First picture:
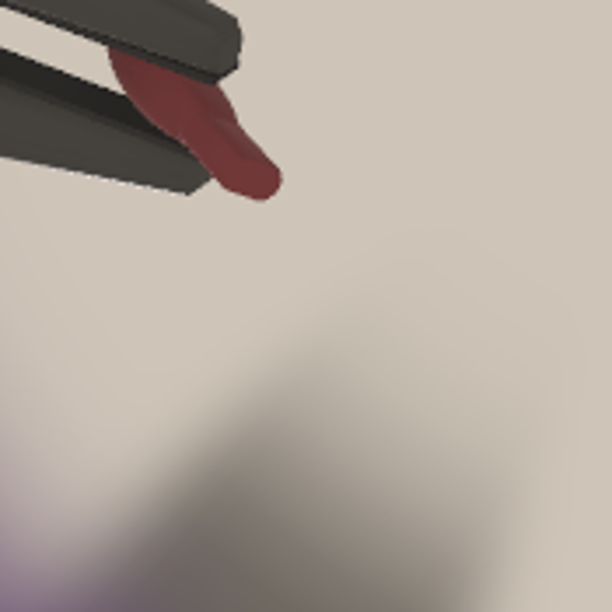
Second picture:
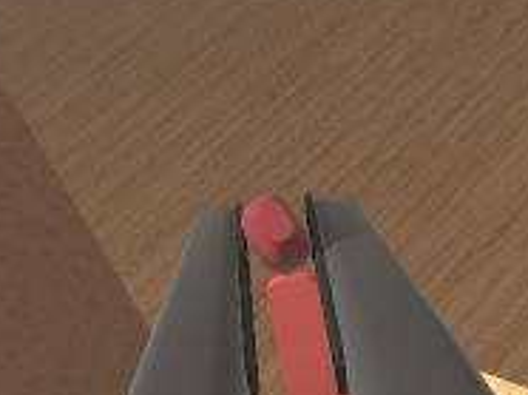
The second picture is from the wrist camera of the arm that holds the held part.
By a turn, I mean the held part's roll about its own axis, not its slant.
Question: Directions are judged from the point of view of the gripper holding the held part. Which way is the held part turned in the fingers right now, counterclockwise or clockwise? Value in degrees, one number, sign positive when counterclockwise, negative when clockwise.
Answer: 25
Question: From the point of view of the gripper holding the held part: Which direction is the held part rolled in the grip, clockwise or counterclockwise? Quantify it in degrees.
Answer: Counterclockwise, 25 degrees
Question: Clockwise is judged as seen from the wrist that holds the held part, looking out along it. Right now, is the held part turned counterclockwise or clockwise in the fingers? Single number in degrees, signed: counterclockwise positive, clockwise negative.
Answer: 25
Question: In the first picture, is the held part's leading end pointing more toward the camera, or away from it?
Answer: Toward
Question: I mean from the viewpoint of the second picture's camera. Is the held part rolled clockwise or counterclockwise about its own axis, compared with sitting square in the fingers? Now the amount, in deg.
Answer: Counterclockwise, 25 degrees
